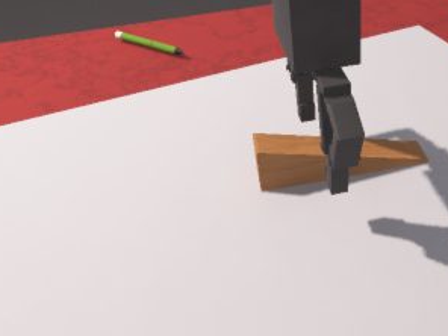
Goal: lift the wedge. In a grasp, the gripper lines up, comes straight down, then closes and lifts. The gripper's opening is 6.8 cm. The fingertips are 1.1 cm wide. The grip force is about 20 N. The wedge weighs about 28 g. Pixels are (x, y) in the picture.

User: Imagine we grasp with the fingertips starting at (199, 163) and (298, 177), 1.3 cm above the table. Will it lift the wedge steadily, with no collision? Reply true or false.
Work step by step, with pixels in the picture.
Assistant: Way in: clear.
The fingers overlap it by 1.8 cm from their tips.
They only catch its edge, so the first finger pushes it aside.
Answer: false
